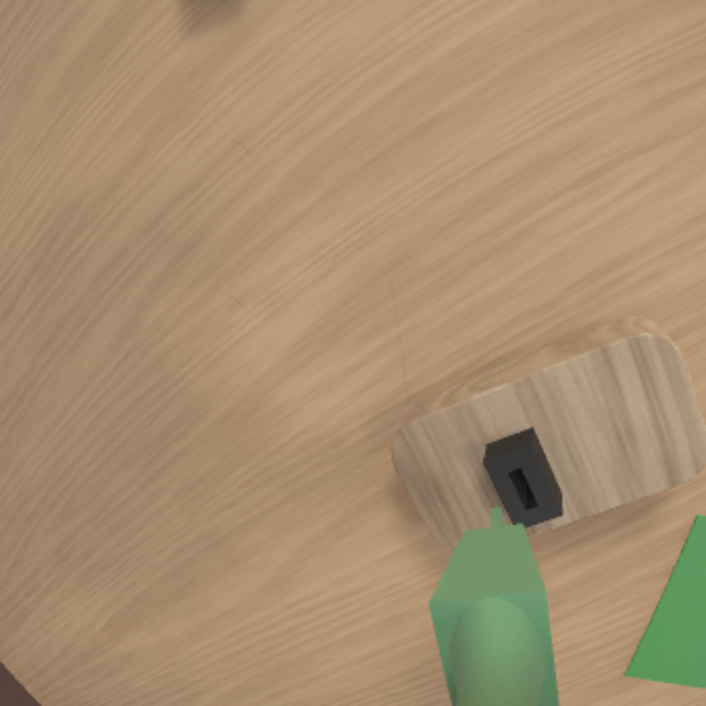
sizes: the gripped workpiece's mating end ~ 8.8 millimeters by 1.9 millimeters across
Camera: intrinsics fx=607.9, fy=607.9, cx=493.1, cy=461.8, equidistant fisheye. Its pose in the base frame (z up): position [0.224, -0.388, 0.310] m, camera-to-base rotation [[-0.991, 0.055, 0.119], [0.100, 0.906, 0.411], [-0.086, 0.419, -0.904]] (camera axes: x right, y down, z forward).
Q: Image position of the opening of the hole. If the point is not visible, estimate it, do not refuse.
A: (523, 489)

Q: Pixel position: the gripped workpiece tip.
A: (499, 526)

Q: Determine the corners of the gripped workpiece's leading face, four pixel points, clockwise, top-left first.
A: (492, 508), (501, 507), (506, 544), (498, 545)

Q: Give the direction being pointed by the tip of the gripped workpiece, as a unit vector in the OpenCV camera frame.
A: [0.01, -0.31, 0.95]

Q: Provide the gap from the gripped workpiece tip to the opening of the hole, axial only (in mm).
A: 12 mm

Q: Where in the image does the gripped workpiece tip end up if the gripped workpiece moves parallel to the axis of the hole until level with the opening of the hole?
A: (503, 497)

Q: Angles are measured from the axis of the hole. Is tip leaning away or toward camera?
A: away

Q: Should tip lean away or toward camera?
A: toward

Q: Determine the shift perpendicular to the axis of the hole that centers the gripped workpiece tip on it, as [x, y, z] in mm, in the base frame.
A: [-4.4, -1.6, 0.0]

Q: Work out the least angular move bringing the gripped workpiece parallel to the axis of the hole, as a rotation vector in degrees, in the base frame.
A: [-6, 5, 0]

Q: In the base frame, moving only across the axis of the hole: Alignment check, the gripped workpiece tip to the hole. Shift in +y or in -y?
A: -y

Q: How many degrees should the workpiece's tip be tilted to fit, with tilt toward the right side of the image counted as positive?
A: 3°

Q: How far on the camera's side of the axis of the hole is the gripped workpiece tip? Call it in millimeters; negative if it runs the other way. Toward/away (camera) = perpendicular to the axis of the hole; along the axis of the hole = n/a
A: -2

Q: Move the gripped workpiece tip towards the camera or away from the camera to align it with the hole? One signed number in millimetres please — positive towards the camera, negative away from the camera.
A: 2

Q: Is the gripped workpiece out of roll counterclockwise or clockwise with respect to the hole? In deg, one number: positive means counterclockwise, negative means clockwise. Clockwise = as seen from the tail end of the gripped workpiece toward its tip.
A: -15

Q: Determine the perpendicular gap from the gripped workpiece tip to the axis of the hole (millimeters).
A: 5 mm
